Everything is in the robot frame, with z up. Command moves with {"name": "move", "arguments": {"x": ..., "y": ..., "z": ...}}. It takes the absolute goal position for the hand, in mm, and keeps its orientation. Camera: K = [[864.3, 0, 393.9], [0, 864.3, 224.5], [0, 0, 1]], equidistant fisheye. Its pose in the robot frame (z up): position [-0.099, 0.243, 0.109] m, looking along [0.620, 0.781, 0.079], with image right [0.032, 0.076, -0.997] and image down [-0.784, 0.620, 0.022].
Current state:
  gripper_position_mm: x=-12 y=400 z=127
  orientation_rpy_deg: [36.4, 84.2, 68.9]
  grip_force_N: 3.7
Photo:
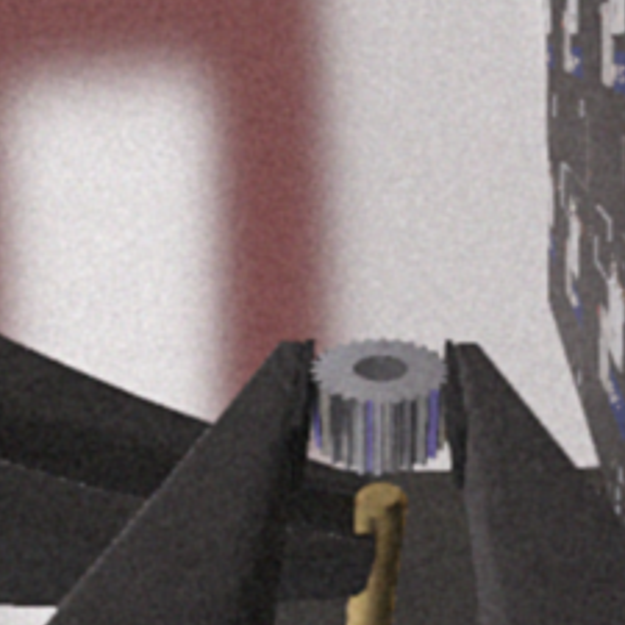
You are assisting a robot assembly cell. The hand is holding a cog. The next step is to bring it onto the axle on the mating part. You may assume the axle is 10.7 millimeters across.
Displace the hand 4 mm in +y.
{"name": "move", "arguments": {"x": -12, "y": 404, "z": 127}}

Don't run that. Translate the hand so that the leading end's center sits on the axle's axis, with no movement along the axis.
{"name": "move", "arguments": {"x": -15, "y": 399, "z": 125}}
